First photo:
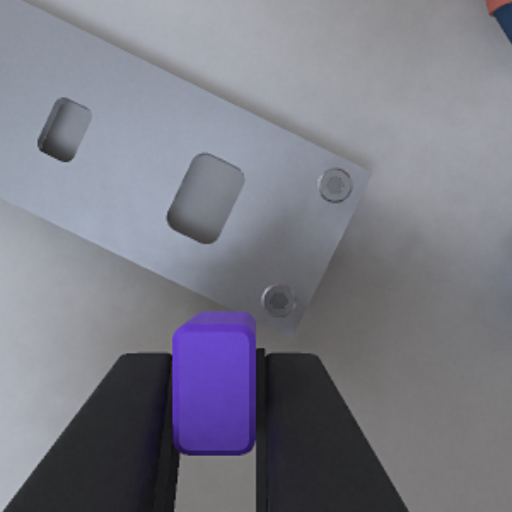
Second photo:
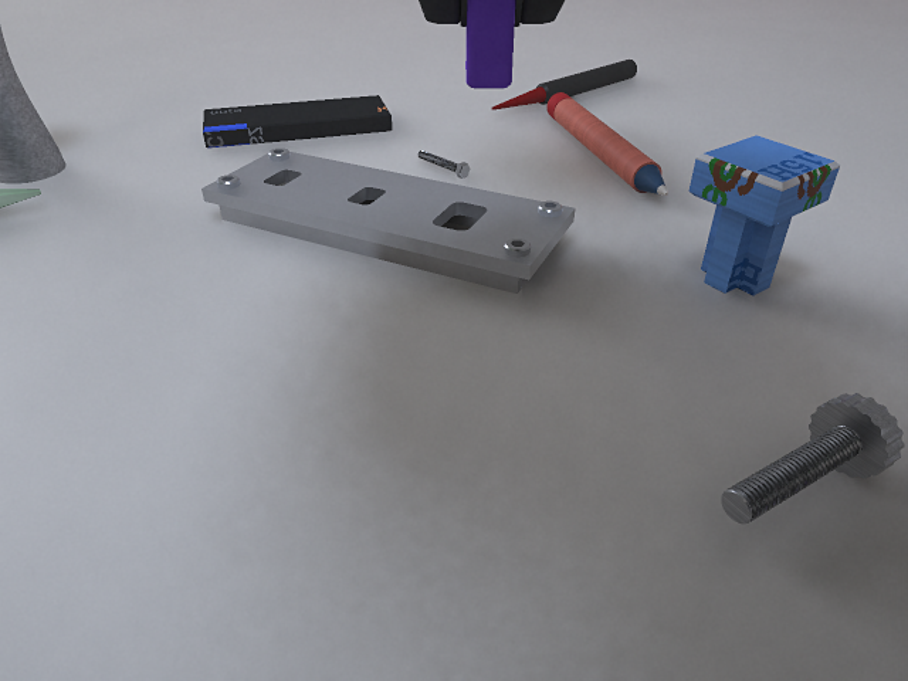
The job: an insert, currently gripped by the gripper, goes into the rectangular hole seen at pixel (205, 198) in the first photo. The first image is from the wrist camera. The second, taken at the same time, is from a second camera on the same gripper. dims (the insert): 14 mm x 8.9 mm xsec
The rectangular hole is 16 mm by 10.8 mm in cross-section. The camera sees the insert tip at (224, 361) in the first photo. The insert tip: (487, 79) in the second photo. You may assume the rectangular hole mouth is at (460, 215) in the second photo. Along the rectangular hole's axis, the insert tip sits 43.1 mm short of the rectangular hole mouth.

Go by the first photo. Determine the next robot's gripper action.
Turn the insert 26 degrees clockwise, as seen from its top. Shift the insert 5.1 mm to the left and 26.3 mm toward the top of the picture. Then guide it straight in.
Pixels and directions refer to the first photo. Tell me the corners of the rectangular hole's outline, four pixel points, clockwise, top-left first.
(198, 147), (249, 172), (213, 249), (161, 224)
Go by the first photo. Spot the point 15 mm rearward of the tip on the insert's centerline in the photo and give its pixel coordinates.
(219, 375)
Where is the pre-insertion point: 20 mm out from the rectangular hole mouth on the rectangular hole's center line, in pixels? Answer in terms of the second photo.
(460, 143)
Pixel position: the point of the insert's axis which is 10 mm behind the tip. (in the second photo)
(489, 25)
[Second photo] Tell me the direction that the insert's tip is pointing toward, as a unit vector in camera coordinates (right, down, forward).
[0.00, 0.81, 0.59]
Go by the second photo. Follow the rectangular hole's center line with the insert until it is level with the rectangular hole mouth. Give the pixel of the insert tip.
(482, 264)
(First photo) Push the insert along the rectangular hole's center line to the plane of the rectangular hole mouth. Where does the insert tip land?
(232, 336)
